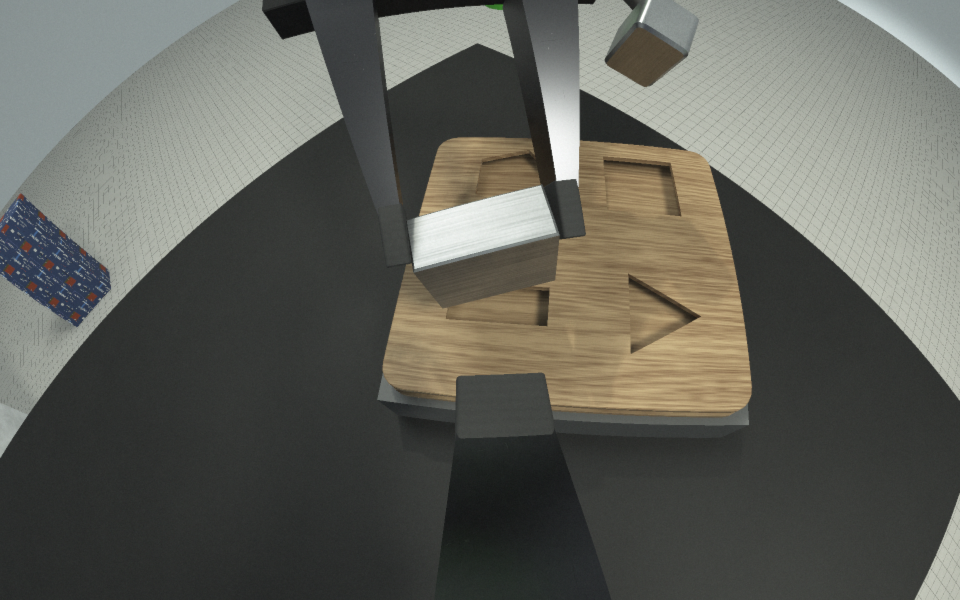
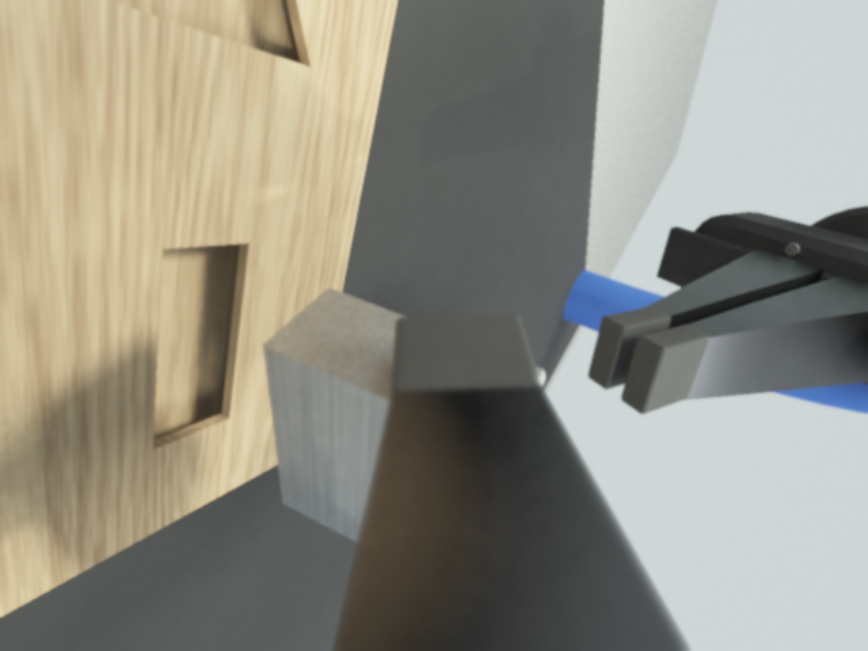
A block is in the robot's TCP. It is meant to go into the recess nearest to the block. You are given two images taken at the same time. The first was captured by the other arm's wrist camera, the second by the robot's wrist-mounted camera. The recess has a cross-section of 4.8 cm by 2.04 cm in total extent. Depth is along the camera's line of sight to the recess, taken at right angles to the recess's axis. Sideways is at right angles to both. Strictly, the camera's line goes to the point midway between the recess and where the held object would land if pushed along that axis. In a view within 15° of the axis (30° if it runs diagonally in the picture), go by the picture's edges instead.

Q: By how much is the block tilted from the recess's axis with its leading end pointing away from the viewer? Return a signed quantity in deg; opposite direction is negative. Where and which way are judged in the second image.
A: -8.5
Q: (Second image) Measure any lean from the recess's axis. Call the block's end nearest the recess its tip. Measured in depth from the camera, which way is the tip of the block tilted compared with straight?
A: Toward the camera
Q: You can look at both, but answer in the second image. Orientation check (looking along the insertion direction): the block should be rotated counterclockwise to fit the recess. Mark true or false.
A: False
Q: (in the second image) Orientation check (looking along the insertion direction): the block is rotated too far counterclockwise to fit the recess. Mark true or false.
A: True
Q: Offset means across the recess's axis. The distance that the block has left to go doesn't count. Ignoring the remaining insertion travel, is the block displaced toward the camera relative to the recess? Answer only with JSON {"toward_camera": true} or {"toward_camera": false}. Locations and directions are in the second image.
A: {"toward_camera": false}
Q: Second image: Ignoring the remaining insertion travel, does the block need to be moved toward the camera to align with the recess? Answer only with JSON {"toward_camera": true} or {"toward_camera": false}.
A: {"toward_camera": true}
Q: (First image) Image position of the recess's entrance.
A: x=498, y=303
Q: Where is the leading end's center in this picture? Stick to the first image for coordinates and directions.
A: x=493, y=273
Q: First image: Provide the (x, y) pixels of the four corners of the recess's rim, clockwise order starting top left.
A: x=452, y=281, x=549, y=287, x=547, y=326, x=445, y=318
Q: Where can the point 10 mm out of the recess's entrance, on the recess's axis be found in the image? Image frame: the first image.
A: x=496, y=293
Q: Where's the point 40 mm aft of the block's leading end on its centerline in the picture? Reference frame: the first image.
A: x=480, y=230
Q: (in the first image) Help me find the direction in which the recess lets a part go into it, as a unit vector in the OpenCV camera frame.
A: [0.11, 0.46, 0.88]
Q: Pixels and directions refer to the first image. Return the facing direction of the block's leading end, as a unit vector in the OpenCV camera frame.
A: [0.13, 0.29, 0.95]
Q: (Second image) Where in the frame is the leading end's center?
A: x=301, y=402
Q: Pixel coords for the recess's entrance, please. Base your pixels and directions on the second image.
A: x=201, y=346
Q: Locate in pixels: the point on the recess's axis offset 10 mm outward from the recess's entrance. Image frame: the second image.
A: x=229, y=365
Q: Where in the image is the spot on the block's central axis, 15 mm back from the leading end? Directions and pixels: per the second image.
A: x=365, y=431
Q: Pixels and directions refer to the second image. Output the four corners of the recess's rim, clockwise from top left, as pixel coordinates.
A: x=162, y=248, x=249, y=242, x=229, y=418, x=153, y=450
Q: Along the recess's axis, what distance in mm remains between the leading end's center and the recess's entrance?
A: 30.1 mm
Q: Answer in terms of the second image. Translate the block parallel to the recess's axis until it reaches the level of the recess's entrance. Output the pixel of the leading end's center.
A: x=208, y=343
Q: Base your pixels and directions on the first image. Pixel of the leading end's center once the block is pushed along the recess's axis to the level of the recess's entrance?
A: x=498, y=306
